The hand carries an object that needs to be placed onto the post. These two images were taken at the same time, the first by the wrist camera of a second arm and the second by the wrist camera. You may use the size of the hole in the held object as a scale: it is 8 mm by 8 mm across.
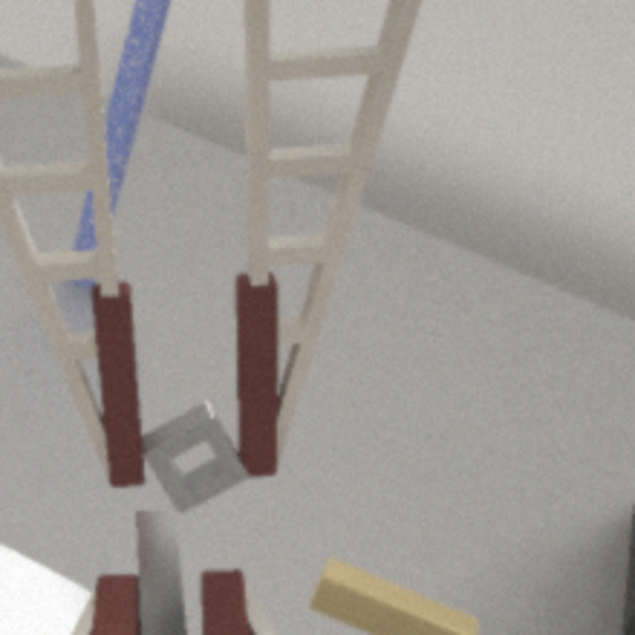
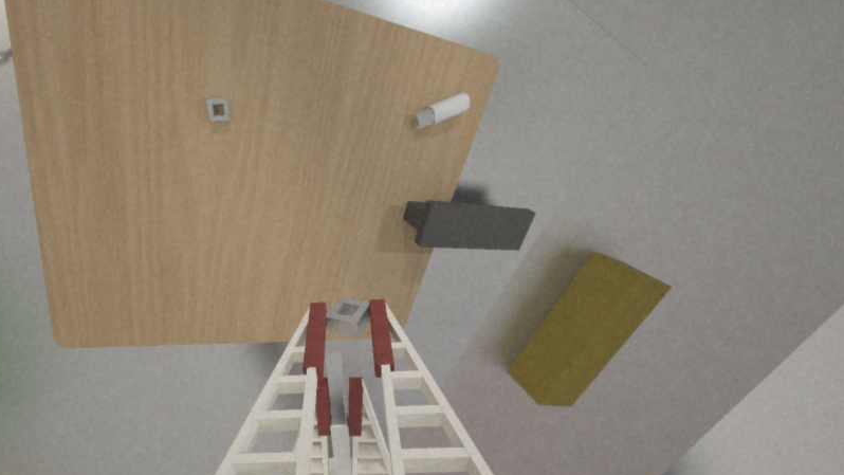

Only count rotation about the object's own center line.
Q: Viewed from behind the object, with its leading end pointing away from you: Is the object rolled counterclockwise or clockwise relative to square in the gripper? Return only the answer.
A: clockwise
